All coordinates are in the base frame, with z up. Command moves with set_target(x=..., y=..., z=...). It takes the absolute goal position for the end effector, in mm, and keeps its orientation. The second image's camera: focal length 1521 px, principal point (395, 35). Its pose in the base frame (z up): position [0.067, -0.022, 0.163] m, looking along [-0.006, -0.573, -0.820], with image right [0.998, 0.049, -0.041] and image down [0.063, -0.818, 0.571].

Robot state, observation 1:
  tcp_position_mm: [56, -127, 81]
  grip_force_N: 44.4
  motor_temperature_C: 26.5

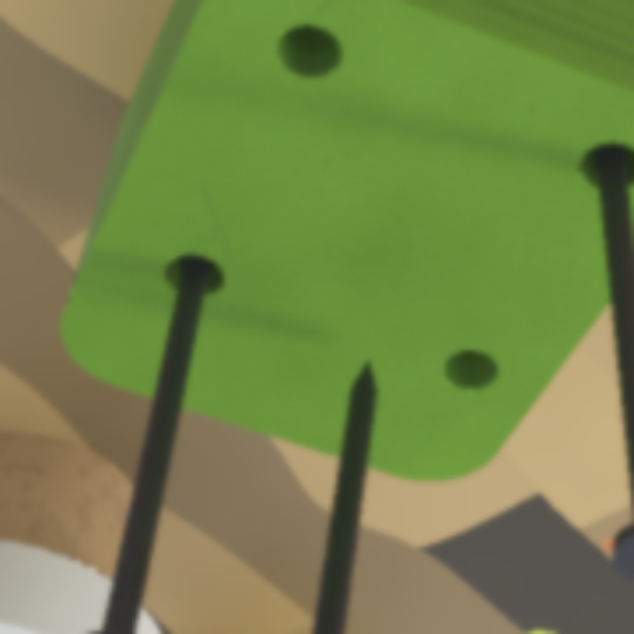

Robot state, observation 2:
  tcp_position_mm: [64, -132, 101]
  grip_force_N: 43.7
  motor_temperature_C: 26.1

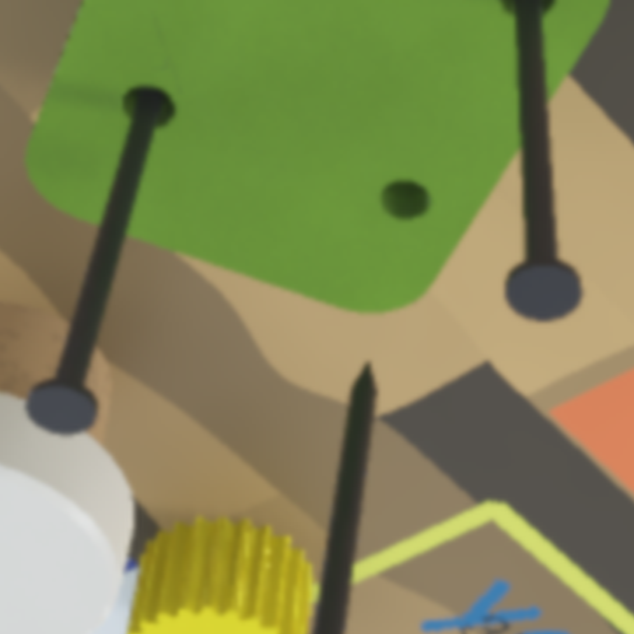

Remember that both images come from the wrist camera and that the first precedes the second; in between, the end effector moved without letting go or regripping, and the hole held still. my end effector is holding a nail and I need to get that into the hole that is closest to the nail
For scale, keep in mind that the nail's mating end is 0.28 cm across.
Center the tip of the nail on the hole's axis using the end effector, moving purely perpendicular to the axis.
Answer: set_target(x=67, y=-129, z=101)
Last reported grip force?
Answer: 43.7 N
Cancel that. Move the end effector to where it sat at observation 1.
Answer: set_target(x=56, y=-127, z=81)
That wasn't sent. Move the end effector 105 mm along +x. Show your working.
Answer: Now at [64, -132, 101]
Move by [105, 0, 0]
x: 64 + 105 = 169
y: -132 + 0 = -132
z: 101 + 0 = 101
Answer: set_target(x=169, y=-132, z=101)
